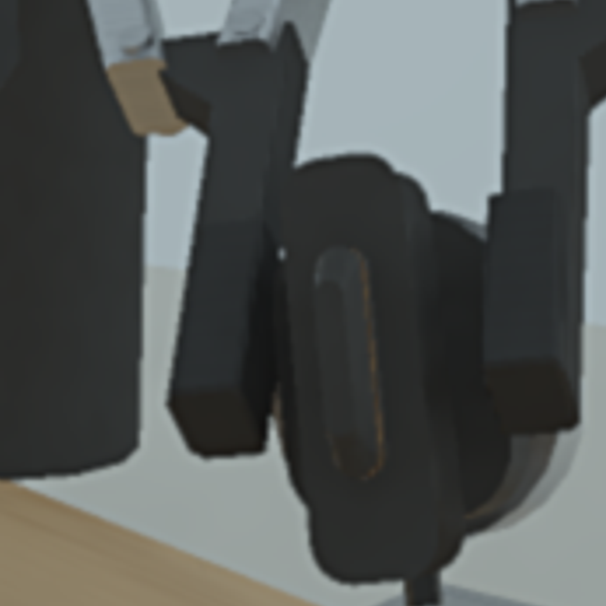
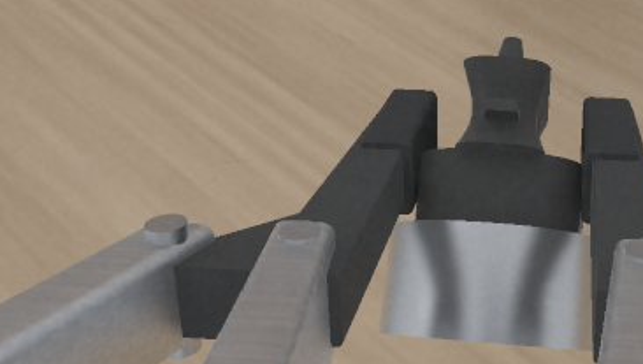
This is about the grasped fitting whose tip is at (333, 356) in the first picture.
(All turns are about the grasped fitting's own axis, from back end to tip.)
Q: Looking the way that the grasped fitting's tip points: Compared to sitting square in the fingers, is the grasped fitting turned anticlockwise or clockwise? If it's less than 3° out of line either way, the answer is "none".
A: none

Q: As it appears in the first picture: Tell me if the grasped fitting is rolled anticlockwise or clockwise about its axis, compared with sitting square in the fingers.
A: anticlockwise
